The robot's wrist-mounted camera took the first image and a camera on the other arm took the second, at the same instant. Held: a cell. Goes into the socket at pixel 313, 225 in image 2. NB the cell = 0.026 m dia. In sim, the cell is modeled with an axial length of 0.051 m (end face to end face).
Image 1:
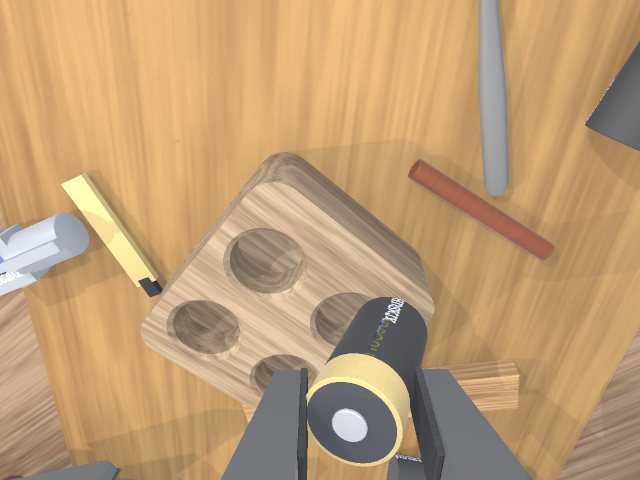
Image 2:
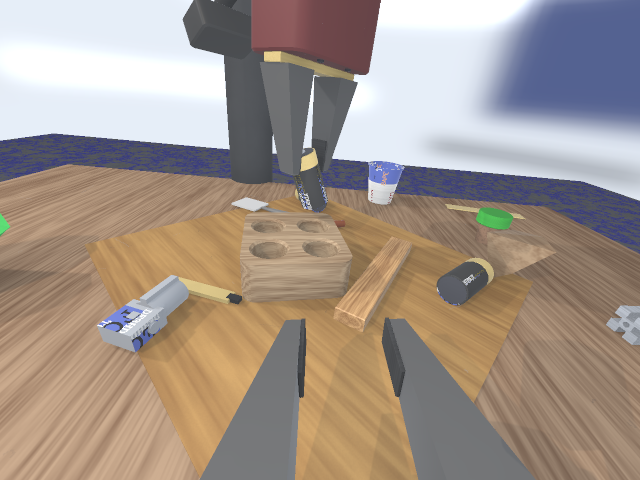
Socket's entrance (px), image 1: (349, 325)
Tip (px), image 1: (389, 330)
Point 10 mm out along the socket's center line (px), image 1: (350, 342)
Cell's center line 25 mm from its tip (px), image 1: (373, 369)
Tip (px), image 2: (315, 202)
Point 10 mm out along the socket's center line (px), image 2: (314, 215)
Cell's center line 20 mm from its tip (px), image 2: (309, 184)
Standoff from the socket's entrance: 16.0 mm
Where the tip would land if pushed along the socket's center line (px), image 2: (313, 217)
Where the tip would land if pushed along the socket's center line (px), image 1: (386, 303)
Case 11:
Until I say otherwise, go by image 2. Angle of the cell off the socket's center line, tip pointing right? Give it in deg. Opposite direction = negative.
18.8
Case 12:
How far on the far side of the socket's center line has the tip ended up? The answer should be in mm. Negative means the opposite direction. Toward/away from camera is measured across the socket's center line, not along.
17.5
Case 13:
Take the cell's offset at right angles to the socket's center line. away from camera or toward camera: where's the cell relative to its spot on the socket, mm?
away from camera, 17.5 mm
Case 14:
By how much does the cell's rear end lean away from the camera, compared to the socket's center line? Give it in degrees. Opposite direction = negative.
-7.2
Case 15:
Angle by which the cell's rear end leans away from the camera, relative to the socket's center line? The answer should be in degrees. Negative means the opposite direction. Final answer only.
-7.2
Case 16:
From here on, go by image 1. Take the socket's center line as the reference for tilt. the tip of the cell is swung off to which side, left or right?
right
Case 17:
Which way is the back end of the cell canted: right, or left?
It's canted left.
